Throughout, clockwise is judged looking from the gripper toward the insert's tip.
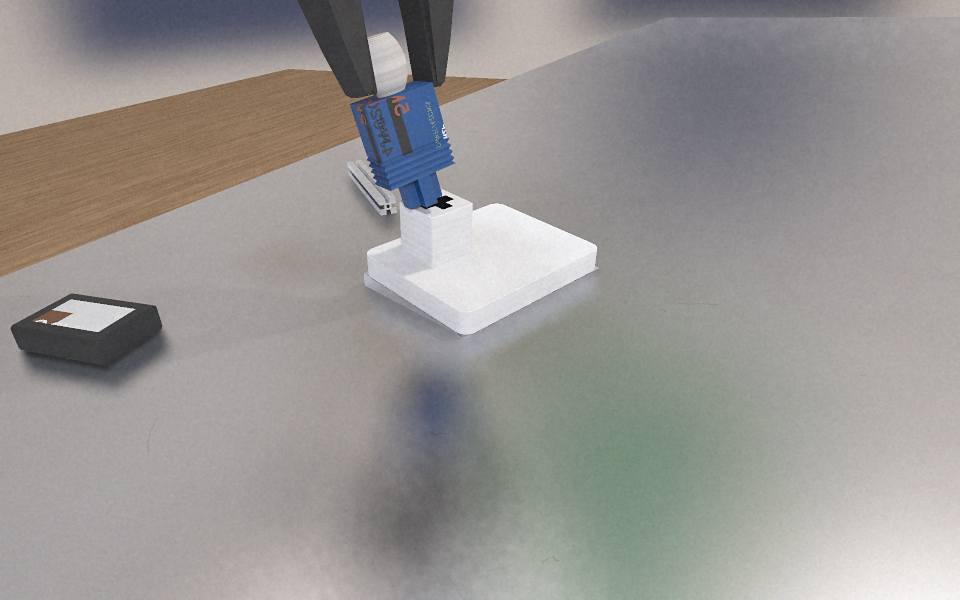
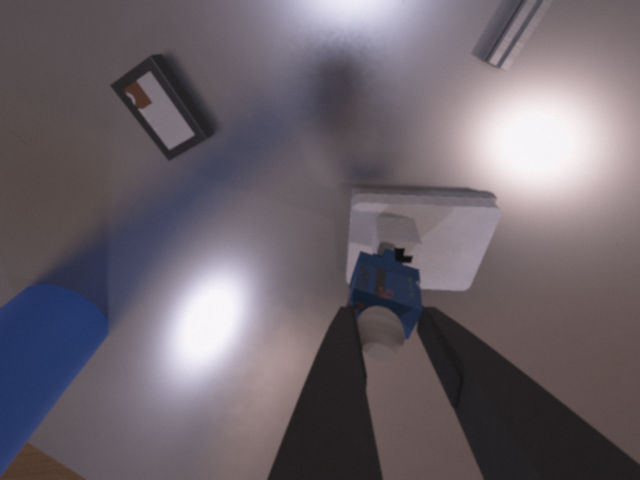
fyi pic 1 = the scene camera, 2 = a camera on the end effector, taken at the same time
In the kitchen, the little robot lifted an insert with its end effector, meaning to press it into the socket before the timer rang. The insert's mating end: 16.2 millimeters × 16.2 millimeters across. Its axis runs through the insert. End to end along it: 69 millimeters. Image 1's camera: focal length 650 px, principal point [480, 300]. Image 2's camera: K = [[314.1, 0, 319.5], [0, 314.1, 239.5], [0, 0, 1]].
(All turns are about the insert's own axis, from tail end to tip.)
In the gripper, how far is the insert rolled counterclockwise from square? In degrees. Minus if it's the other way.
-13.4

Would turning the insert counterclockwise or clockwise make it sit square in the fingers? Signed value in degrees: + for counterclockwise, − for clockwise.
+13.4
